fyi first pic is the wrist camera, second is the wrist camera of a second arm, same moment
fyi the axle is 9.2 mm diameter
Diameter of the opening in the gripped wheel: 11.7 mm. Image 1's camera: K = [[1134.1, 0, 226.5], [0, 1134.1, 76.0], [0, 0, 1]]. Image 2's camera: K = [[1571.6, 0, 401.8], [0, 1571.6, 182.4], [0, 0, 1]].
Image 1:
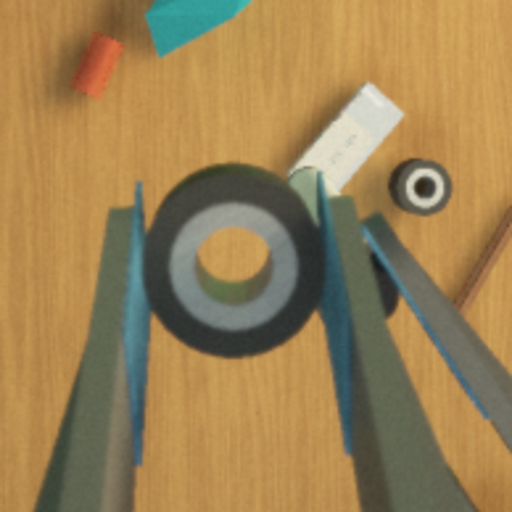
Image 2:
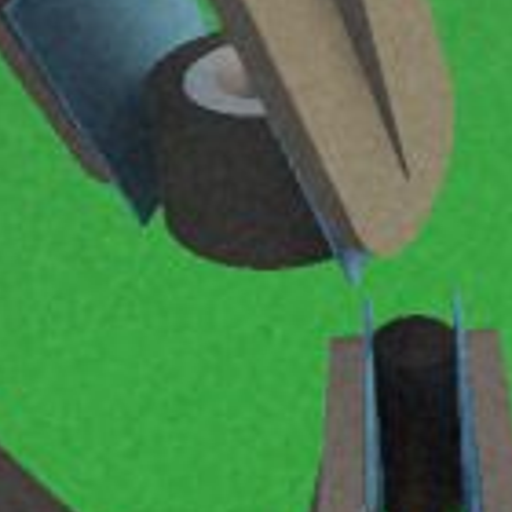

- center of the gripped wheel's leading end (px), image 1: [232, 245]
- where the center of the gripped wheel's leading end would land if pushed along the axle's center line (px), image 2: [286, 241]
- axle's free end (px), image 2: [414, 340]
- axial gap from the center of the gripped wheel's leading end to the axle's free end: 5 mm
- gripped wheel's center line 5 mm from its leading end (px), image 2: [278, 170]
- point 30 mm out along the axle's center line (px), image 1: [400, 344]
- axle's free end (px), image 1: [372, 297]
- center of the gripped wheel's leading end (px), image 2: [282, 207]
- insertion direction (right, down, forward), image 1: [0.00, -0.03, 1.00]
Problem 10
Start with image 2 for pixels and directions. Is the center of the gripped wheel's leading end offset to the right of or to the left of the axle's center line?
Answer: left
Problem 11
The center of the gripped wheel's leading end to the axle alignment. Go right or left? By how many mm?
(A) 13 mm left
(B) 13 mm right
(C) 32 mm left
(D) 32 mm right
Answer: B
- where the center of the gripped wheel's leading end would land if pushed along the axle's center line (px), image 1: [232, 240]
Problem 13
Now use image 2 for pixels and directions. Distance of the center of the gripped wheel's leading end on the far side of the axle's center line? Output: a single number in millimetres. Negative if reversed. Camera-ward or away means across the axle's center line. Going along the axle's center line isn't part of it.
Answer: 22
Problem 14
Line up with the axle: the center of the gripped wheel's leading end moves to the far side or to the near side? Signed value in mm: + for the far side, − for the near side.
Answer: -22
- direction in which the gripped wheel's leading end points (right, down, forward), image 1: [0.00, -0.03, 1.00]
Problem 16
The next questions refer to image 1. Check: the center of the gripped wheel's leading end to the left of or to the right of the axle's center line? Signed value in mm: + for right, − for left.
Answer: -24
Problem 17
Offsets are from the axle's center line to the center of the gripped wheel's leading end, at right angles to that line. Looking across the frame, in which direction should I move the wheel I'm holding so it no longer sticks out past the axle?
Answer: To the right.
